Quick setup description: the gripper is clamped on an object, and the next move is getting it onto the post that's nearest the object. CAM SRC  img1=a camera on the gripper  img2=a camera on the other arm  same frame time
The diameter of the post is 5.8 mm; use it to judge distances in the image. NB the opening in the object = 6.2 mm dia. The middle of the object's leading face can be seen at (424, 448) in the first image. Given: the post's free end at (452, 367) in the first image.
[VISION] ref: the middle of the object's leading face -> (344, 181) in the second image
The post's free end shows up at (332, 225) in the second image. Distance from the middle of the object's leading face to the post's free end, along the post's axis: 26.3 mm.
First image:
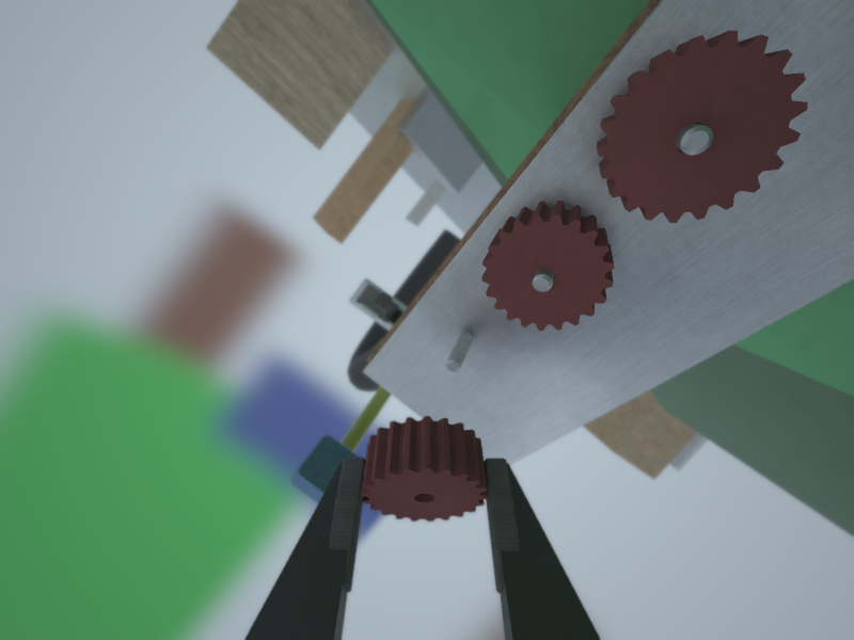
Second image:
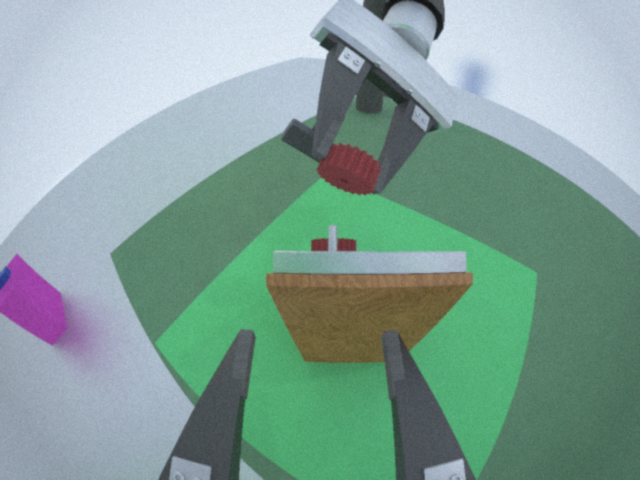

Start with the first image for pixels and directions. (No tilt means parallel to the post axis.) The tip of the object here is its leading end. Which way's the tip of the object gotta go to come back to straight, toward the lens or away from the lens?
Away

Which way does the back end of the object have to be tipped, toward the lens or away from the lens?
Toward the lens

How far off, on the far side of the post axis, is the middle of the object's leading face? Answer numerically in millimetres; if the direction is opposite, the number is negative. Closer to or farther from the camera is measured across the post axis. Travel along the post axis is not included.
+14.5

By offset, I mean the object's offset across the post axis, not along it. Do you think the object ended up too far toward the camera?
No

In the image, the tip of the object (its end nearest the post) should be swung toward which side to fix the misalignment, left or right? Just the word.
right

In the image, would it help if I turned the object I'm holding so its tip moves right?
Yes
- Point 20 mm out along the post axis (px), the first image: (434, 404)
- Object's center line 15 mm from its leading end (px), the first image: (424, 494)
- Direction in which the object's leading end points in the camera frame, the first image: [0.00, -0.66, 0.75]
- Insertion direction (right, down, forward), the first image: [0.35, -0.50, 0.79]
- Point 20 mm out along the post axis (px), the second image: (333, 196)
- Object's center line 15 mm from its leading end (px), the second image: (352, 161)
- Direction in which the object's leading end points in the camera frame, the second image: [-0.38, 0.91, -0.13]
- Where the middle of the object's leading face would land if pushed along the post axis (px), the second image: (344, 221)
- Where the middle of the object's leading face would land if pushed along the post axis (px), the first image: (448, 396)
